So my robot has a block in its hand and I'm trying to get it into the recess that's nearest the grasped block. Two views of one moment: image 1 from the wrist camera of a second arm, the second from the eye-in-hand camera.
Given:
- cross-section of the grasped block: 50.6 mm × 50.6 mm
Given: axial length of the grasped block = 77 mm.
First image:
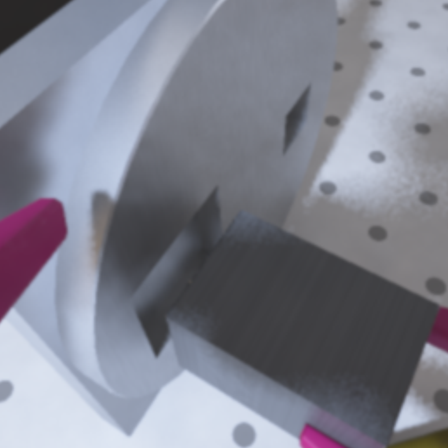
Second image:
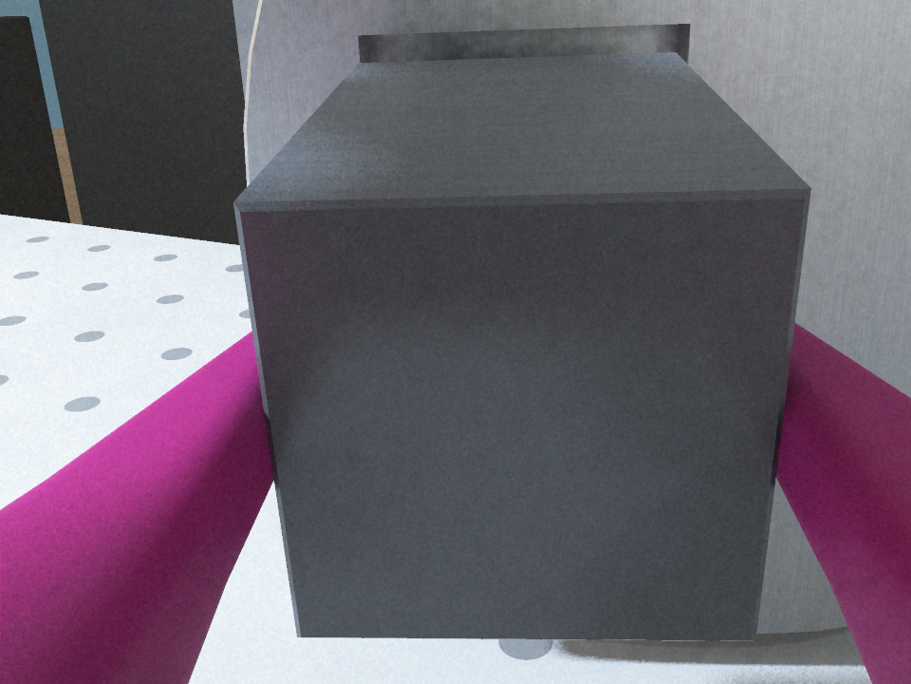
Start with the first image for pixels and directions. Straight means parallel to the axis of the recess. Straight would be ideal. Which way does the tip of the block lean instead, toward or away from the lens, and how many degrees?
Toward the lens, 2°
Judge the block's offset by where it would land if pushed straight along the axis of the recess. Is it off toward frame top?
No
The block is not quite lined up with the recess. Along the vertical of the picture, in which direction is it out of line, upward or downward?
Downward
